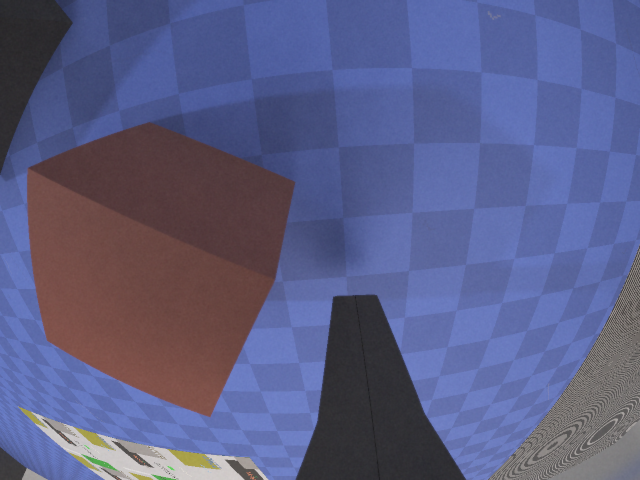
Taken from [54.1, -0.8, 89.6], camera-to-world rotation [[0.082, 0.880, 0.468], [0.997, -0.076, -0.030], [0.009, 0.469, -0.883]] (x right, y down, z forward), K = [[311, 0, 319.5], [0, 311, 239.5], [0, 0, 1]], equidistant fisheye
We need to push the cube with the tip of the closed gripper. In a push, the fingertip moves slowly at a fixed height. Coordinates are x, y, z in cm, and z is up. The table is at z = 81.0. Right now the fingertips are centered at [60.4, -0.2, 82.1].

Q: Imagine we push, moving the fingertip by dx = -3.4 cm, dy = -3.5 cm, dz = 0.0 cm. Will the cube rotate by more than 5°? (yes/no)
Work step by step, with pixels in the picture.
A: The push goes from [354, 302] to [221, 212].
In the picture, it goes mostly left.
The center of mass is at [165, 258]. Projected to the push's height, it's at [183, 235].
The push's line passes above the center of mass.
Pushing left, above the center of mass, turns it counterclockwise.
Answer: yes
